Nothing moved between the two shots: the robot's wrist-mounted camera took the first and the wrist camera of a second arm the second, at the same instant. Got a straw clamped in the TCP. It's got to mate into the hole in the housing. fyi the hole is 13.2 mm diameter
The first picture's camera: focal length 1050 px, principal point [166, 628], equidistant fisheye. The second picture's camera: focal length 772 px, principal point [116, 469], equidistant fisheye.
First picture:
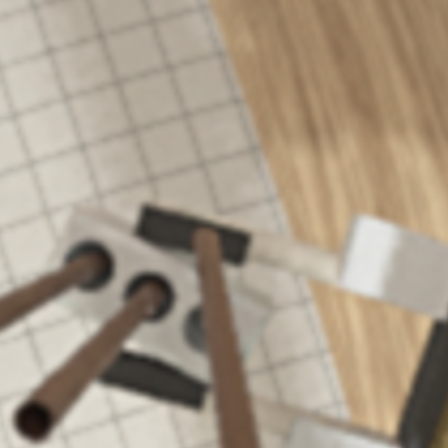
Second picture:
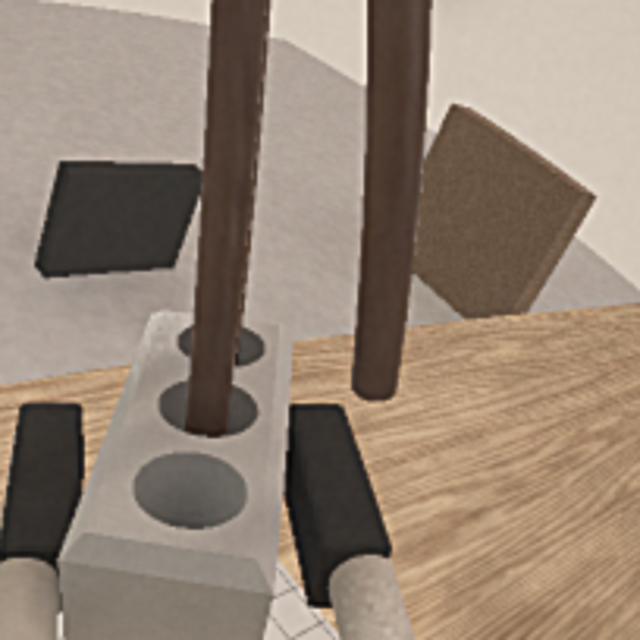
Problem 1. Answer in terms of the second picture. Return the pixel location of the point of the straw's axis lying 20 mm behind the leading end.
[388, 238]
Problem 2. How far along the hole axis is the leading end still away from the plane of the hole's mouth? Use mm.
10.2 mm
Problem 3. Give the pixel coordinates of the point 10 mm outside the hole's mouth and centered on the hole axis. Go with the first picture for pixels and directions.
[206, 335]
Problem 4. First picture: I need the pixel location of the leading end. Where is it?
[204, 239]
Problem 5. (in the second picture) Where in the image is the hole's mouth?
[190, 488]
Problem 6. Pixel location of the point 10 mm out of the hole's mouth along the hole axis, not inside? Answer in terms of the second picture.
[196, 417]
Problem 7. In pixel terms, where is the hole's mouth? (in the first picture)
[209, 329]
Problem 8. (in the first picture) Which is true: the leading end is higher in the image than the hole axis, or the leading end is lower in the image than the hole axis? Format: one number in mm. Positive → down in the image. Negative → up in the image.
-22.5
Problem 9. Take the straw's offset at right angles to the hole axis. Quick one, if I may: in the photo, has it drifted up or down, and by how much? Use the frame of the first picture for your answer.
Up, 22.5 mm
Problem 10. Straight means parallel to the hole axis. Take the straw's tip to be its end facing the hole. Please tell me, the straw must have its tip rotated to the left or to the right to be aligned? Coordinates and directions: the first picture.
To the right.
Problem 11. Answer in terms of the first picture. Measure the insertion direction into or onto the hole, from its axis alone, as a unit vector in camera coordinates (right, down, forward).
[0.09, -0.41, 0.91]
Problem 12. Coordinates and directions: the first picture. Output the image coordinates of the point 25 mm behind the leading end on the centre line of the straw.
[209, 267]
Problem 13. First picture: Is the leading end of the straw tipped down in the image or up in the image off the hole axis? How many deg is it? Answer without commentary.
10° up
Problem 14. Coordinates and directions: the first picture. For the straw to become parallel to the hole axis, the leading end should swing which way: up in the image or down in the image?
down
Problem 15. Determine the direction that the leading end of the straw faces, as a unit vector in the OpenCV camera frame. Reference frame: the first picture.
[-0.01, -0.57, 0.82]
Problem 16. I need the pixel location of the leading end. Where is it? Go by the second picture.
[374, 385]
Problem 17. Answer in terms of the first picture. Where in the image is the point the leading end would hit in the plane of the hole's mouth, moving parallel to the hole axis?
[207, 236]
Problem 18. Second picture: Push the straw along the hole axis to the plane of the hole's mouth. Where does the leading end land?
[357, 453]
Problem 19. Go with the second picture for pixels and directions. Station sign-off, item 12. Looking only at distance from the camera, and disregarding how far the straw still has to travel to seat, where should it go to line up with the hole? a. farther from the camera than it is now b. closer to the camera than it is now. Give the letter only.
b
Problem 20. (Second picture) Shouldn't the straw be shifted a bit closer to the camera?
Yes
